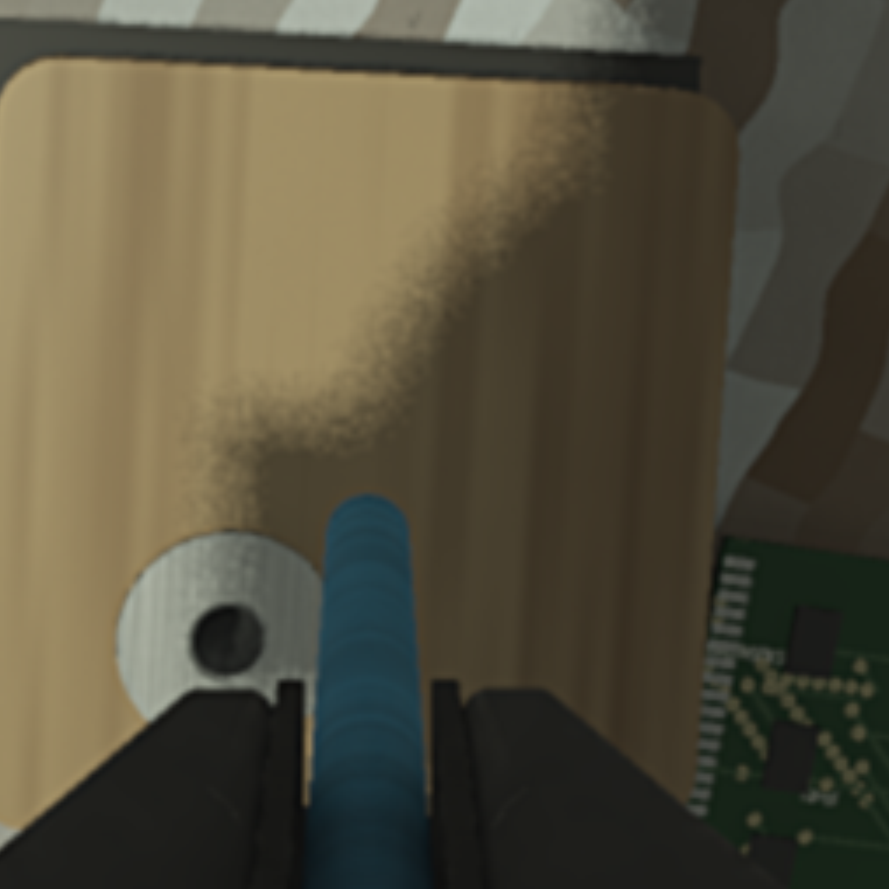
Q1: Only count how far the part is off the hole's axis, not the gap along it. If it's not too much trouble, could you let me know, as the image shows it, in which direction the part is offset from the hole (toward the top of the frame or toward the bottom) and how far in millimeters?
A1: Toward the top of the frame, 19 mm
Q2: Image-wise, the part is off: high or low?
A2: High
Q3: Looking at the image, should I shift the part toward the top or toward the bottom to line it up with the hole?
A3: Shift it toward the bottom of the image.
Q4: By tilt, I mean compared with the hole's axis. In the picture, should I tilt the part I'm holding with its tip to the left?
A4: Yes
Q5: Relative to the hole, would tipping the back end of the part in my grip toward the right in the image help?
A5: Yes
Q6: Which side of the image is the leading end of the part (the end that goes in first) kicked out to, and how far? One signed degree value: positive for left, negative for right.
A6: -8.3°
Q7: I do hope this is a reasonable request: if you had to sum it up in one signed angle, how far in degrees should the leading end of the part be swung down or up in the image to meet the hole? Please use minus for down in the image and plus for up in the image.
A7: -2.2°
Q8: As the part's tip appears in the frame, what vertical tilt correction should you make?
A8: Tip tilted down
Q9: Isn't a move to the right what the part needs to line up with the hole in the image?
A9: No
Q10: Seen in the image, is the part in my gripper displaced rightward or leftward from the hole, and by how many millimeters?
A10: Rightward, 7 mm
